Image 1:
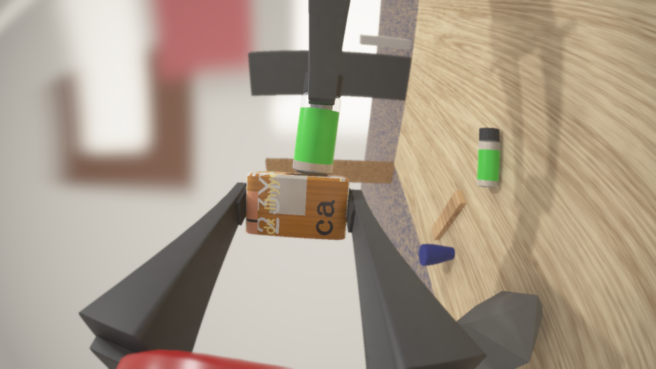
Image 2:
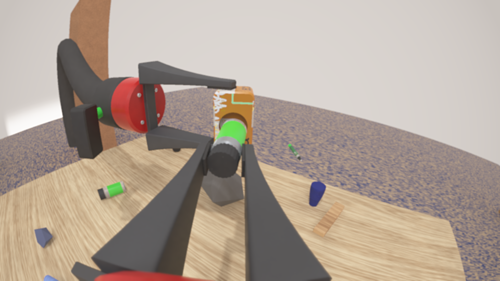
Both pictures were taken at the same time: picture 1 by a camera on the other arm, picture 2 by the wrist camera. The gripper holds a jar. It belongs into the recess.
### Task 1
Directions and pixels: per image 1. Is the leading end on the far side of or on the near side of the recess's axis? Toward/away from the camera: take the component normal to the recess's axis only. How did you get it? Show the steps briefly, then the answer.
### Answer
Image 1: leading end at (311, 172), recess at (307, 174)
Image 2: leading end at (234, 129), recess at (233, 126)
Let g be the gap along the axis, d the offset away from image 1's camera, and s the offset to the right in image 1
s ≈ 2.5 mm
In image 1 it looks 1.4 mm out along the axis: 1.0 g + 0.05 d = 1.4
In image 2 it looks 1.7 mm across the axis (right is positive): 0.99 d + 0.14 s = 1.7
Solving: g = 1.3 mm, d = 1.4 mm
So: far side
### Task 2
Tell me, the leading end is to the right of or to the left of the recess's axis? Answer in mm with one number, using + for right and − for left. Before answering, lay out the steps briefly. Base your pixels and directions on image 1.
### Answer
Leading end at (311, 172), recess at (307, 174)
Gap along the axis ≈ 1.3 mm
Pushed straight in, it lands at (311, 175)
Its miss has a component of 4.2 px right
Scale that way ≈ 1.73 px/mm
Offset = 4.2 / 1.73 = 2.4 mm
So: +2.4
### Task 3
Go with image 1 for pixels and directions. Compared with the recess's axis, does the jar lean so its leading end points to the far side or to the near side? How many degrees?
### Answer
6 deg to the far side
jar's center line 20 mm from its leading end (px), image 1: (316, 138)
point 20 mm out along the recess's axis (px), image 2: (231, 134)
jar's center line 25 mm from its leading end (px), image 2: (229, 142)
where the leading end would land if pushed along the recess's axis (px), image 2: (234, 128)
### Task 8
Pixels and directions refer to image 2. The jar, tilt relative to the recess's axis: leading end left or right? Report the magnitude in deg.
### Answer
6 deg right
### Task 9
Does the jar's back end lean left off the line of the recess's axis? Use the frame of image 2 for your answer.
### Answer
yes
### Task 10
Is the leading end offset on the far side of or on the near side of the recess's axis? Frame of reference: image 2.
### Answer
far side
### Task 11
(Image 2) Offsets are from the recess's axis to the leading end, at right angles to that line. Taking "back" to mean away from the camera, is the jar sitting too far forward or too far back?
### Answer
too far back
